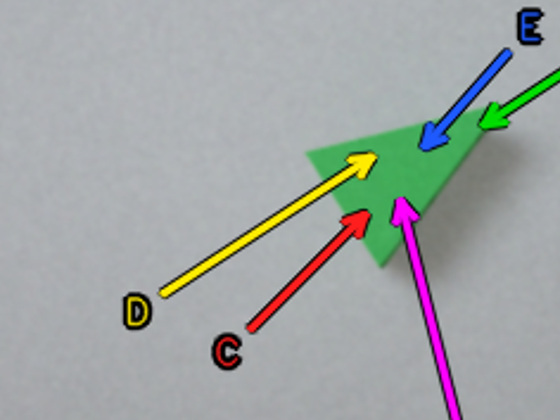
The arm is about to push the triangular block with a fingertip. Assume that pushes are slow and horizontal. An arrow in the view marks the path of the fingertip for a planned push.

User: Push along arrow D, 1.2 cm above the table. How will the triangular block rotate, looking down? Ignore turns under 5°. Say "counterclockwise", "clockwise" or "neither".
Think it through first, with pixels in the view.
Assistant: The push goes from (163, 293) to (371, 157).
In the view, it goes mostly right.
The center of mass is at (396, 181).
The push's line passes above the center of mass.
Pushing right, above the center of mass, turns it clockwise.
Answer: clockwise
